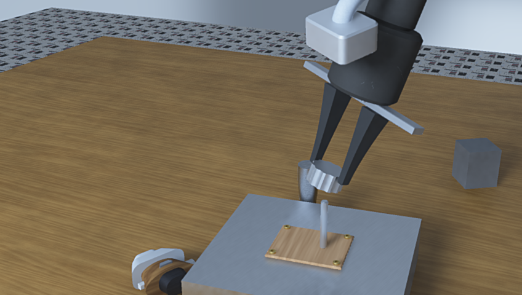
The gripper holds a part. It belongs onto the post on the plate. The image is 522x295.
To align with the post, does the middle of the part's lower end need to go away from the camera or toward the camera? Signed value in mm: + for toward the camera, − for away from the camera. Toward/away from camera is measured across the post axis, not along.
-3.6

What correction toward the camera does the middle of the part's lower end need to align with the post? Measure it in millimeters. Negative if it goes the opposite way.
-3.6

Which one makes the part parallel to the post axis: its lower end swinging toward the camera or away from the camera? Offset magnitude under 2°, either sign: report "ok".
away

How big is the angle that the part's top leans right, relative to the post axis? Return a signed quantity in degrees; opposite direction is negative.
19

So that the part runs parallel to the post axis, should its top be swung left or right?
left
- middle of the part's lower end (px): [323, 183]
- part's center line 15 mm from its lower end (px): [329, 168]
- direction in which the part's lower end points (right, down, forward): [-0.31, 0.88, 0.35]
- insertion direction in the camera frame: [0.01, 0.92, 0.40]
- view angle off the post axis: 62°
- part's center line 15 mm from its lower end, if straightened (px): [324, 168]
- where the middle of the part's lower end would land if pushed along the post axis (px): [323, 202]
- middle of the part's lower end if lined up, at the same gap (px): [325, 182]
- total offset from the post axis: 3.9 mm
